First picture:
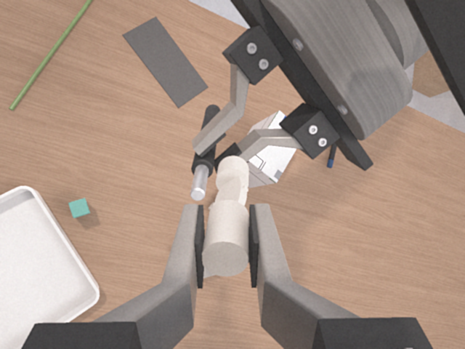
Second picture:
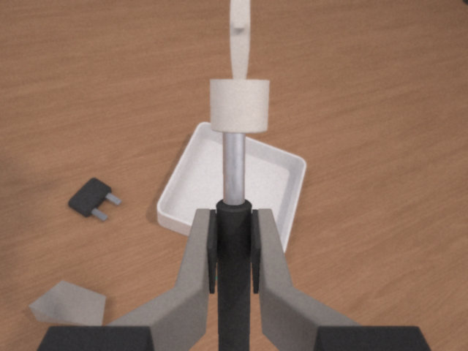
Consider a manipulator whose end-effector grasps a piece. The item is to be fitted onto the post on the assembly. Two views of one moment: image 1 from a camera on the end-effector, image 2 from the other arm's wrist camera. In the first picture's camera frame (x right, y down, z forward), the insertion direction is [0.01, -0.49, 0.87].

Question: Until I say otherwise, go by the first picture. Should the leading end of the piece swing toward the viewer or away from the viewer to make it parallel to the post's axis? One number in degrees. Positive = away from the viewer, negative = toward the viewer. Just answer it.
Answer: 1
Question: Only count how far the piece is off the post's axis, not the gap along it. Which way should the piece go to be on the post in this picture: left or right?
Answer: left
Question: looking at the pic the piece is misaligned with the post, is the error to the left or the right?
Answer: to the right
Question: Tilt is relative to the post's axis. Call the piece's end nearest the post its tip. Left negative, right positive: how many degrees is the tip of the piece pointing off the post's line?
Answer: 2°
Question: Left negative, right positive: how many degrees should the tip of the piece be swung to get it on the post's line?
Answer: -2°
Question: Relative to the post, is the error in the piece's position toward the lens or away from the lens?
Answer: Toward the lens
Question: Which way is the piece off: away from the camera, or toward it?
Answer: toward
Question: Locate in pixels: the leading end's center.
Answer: (233, 169)
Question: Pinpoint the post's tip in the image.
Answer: (197, 195)
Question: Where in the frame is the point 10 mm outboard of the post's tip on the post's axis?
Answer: (194, 209)
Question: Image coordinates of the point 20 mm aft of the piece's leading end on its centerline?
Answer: (230, 198)
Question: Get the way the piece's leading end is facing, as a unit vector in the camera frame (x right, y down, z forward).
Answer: [0.05, -0.50, 0.87]
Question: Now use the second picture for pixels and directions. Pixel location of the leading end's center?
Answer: (238, 129)
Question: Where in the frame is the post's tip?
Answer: (233, 126)
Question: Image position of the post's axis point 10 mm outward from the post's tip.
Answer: (233, 88)
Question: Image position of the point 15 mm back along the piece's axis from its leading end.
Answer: (240, 52)
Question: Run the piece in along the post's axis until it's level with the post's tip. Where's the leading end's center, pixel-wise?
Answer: (238, 142)
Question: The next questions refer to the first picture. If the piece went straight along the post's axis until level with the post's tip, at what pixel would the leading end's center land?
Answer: (233, 166)
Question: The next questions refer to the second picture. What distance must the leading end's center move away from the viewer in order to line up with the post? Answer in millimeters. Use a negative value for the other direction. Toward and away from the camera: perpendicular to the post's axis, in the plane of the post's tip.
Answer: 20.0
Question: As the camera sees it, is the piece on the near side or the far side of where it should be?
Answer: the near side
